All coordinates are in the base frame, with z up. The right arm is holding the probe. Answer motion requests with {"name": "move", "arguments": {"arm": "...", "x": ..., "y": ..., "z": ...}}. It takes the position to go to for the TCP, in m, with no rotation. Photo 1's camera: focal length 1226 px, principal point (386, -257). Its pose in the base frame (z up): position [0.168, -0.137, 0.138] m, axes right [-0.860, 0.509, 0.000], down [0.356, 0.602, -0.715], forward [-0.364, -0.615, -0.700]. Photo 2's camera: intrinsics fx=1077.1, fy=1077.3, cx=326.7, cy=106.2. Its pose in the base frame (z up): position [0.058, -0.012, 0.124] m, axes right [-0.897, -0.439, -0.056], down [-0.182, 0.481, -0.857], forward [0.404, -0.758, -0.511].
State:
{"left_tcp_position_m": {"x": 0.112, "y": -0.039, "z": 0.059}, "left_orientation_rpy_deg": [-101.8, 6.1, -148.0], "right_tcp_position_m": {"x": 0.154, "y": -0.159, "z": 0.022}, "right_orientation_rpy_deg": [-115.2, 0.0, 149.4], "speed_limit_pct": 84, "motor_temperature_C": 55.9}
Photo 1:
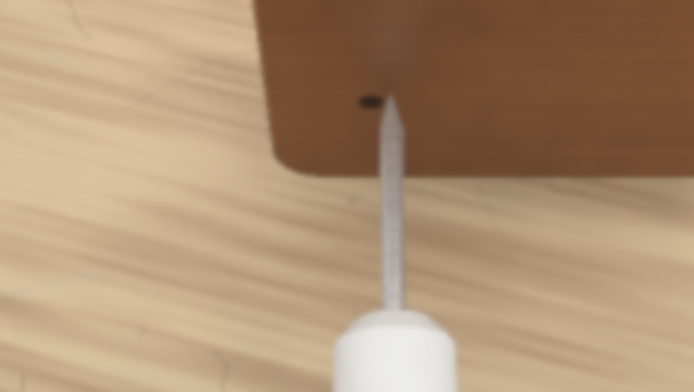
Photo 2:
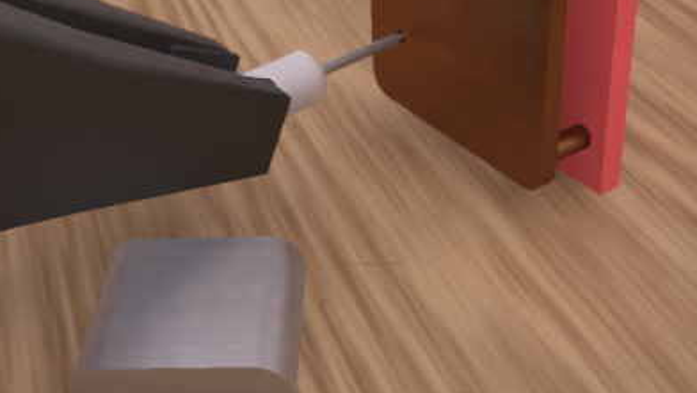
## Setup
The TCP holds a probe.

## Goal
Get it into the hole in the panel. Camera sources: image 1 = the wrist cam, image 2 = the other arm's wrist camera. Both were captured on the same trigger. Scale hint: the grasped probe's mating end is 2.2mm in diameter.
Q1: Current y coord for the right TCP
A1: -0.159
